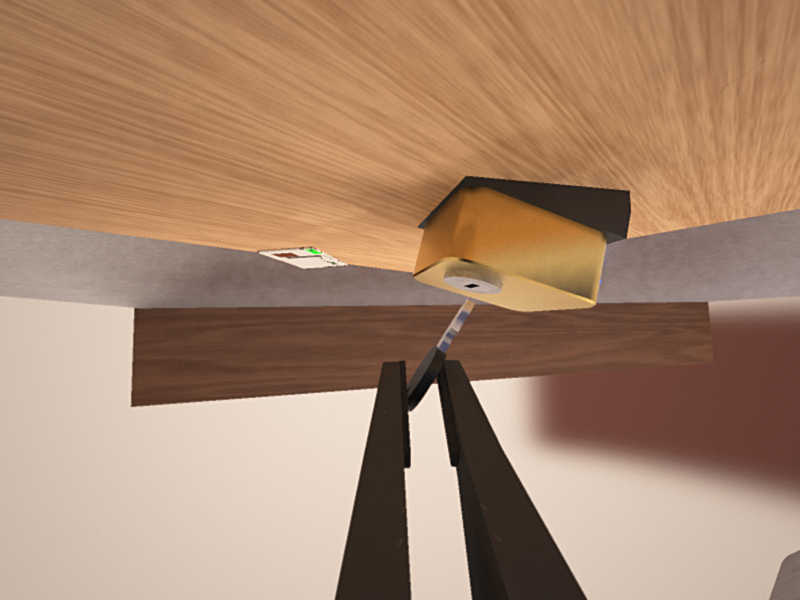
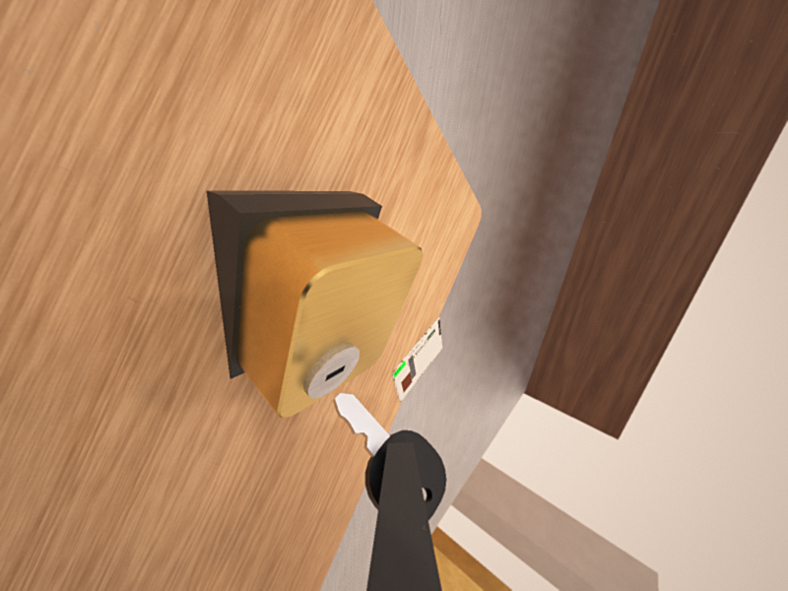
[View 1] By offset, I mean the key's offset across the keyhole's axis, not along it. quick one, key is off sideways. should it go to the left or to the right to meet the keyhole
to the left

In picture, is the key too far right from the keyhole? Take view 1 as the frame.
Yes

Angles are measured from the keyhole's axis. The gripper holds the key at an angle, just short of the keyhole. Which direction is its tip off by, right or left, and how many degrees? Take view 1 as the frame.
Right, 19.2 degrees

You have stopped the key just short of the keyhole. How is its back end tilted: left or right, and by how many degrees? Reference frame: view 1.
Left, 19.2°

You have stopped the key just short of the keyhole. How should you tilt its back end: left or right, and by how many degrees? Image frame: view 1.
Right, 19.2°

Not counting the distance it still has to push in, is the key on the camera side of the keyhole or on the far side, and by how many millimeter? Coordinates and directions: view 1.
On the camera side, 4.8 mm.

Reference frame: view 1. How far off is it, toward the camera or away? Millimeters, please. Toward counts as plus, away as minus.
+4.8 mm

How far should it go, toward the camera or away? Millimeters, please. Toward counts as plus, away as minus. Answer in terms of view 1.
-4.8 mm

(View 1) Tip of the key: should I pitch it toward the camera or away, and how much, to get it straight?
Away, 2.1°

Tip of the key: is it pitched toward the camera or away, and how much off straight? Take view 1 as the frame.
Toward, 2.1°

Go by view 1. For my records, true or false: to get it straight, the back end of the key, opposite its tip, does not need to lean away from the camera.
True
